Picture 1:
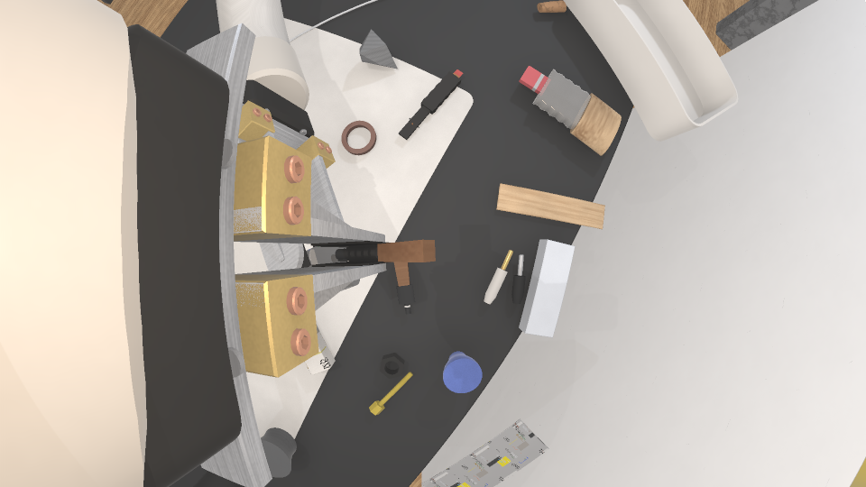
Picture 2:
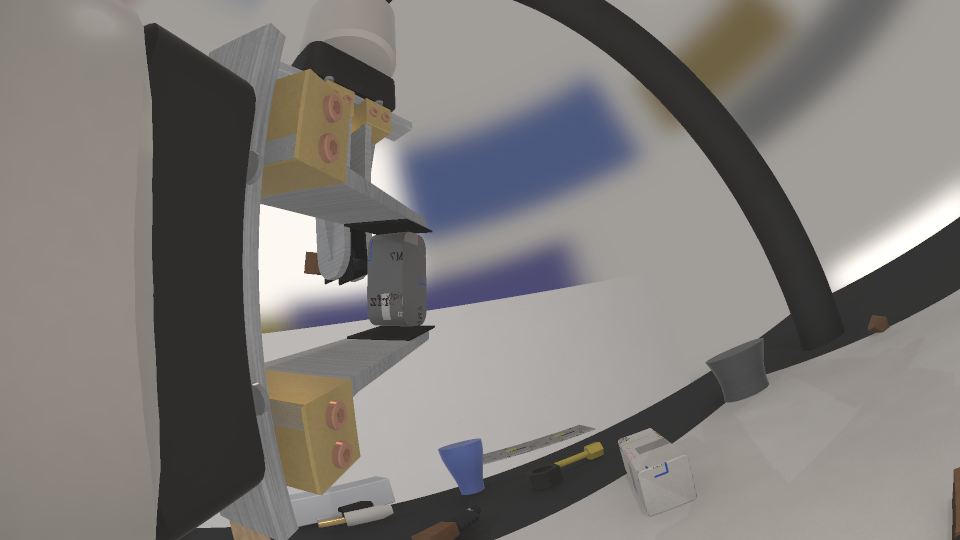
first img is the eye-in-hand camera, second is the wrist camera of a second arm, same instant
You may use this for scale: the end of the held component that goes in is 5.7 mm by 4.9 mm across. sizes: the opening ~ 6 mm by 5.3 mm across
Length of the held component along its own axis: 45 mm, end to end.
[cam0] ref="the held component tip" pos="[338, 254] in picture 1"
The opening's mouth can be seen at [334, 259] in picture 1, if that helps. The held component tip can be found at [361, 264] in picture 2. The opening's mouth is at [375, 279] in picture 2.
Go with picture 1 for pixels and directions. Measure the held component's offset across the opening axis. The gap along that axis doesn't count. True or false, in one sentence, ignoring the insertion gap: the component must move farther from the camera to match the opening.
True, it must move farther from the camera.
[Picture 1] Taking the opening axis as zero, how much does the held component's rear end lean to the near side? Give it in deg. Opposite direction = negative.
9.9
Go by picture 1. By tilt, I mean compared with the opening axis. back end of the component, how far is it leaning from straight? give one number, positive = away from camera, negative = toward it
-9.9°
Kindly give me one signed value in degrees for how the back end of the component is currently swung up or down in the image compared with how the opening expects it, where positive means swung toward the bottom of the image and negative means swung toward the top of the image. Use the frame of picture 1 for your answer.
+16.2°
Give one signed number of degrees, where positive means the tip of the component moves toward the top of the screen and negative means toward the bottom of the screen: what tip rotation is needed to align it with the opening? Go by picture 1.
-16.2
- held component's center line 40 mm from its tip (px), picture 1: [417, 251]
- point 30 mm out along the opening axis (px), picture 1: [386, 236]
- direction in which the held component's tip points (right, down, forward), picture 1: [-0.91, 0.05, 0.40]
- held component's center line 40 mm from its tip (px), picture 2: [316, 263]
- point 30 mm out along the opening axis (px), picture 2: [321, 282]
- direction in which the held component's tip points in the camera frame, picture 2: [0.82, 0.03, -0.58]
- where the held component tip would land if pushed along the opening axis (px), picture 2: [376, 263]
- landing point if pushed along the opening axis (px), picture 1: [326, 259]
